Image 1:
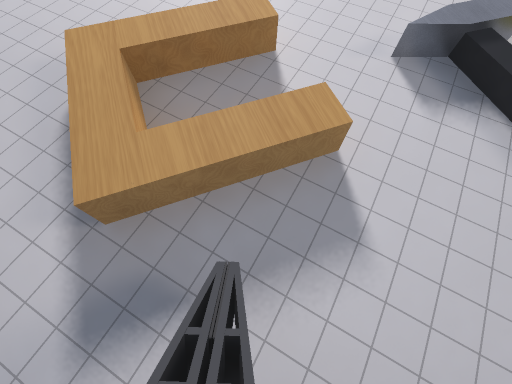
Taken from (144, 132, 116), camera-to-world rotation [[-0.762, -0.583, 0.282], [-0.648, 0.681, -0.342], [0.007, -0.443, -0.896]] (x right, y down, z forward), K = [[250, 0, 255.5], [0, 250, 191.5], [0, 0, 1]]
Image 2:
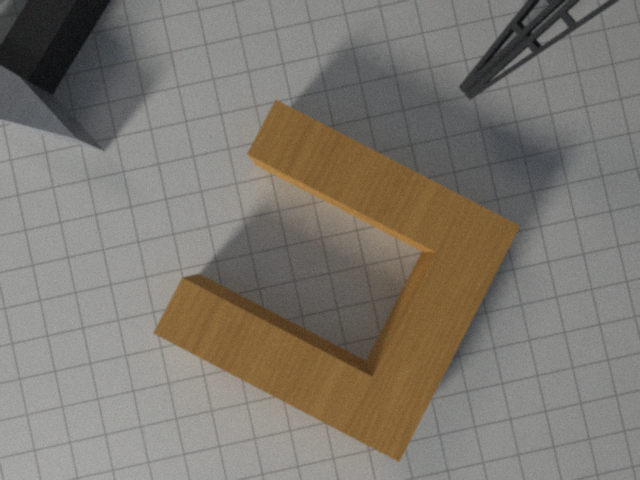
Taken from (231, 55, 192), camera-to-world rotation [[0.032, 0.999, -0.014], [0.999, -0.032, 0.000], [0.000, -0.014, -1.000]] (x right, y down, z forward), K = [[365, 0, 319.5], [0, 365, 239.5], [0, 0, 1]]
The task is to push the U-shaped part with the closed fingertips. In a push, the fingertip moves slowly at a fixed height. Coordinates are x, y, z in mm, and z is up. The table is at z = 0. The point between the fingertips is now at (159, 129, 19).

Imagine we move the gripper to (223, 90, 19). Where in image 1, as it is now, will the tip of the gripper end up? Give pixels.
(188, 129)

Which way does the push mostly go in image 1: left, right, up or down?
up

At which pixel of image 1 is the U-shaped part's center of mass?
(180, 92)

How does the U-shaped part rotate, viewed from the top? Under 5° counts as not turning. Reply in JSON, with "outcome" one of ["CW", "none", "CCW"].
{"outcome": "none"}

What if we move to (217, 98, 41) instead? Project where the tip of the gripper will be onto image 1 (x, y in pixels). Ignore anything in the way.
(169, 110)
